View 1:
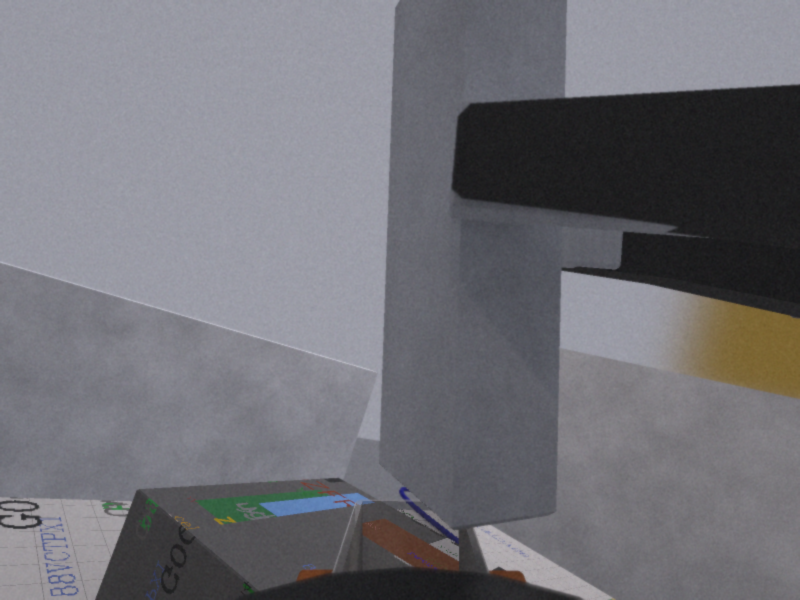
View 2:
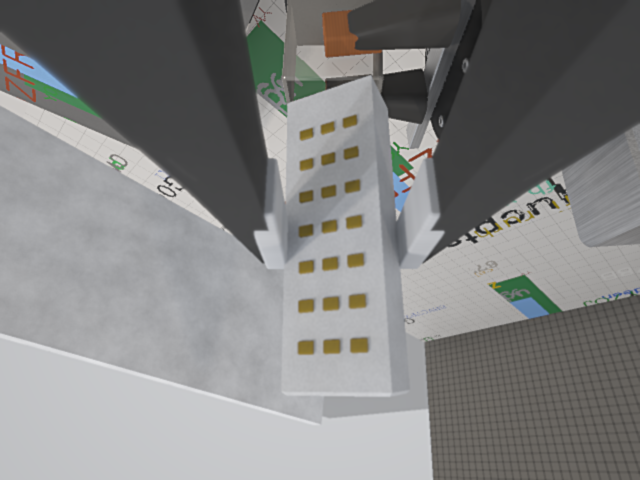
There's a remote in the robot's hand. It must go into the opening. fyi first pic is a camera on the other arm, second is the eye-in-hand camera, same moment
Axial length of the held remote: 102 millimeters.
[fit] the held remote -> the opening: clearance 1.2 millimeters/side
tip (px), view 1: (456, 489)
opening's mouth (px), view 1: (410, 532)
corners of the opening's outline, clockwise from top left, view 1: (362, 501), (458, 501), (481, 578), (340, 577)
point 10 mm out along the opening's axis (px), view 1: (410, 479)
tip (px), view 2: (338, 104)
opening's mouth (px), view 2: (332, 98)
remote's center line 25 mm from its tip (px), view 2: (339, 162)
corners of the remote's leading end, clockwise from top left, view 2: (291, 102), (369, 75), (384, 105), (312, 127)
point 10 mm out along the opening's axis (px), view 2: (332, 120)
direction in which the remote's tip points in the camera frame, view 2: [-0.01, -0.94, 0.33]
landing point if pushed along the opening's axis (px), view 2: (338, 84)
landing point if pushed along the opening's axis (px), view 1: (456, 537)
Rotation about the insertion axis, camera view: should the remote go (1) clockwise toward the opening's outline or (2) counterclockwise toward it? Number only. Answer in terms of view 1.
1
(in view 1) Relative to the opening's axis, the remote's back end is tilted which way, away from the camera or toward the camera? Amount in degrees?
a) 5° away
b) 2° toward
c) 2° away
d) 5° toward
b
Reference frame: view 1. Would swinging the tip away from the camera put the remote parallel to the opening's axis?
no
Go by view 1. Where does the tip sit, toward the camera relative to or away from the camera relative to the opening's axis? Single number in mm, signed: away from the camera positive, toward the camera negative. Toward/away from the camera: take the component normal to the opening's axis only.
-1.9
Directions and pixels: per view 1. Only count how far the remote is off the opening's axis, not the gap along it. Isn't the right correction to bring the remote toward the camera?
No
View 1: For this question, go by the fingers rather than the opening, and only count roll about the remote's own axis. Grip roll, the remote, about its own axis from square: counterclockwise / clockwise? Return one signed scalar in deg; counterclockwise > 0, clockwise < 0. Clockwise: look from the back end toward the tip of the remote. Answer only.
26
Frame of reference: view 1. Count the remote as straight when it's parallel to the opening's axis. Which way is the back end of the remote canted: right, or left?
It's canted right.
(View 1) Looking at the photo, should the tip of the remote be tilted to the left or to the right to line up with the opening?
To the right.
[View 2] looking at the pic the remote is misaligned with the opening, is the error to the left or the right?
to the right
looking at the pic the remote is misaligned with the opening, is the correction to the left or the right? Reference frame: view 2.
to the left
